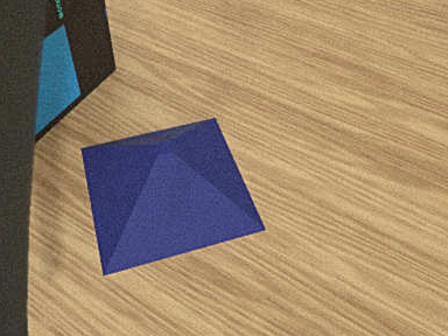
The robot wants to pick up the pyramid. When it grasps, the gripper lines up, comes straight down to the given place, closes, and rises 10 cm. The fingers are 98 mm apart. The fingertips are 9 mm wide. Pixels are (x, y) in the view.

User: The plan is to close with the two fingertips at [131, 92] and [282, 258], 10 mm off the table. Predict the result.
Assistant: It slips out of the fingers as they lift.
